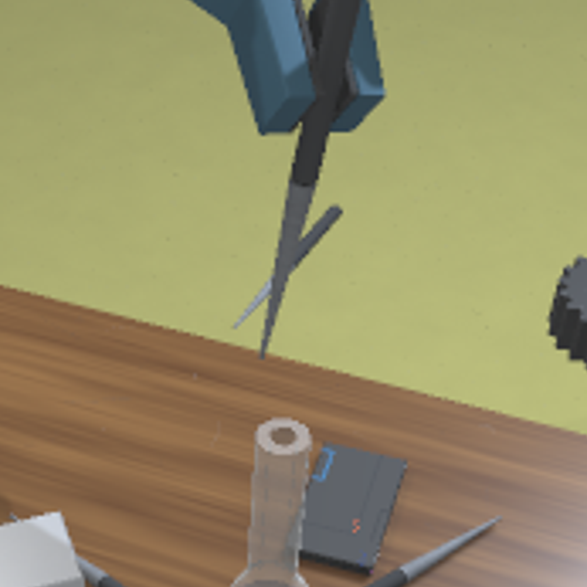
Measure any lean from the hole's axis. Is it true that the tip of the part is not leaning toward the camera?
No

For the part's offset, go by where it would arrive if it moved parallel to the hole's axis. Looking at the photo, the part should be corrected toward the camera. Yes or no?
Yes

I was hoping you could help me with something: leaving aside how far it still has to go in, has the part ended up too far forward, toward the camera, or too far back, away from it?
back

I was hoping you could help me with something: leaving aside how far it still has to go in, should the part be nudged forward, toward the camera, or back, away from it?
forward

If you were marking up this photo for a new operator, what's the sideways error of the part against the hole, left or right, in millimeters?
Left, 7.2 mm

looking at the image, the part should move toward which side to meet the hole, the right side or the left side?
the right side

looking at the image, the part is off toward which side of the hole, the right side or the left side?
the left side

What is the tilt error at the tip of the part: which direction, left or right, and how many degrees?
Left, 8°

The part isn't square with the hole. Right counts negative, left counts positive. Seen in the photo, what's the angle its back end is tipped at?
-8°

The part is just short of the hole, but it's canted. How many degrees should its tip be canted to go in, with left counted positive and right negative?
-8°
